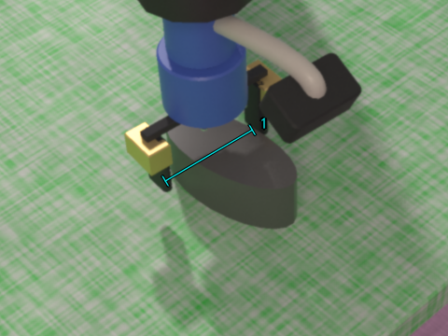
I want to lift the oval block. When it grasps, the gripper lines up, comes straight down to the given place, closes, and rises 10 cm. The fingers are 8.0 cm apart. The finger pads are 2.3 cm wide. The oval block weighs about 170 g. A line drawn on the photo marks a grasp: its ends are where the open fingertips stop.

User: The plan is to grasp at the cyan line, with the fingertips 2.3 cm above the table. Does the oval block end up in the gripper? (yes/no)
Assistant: yes
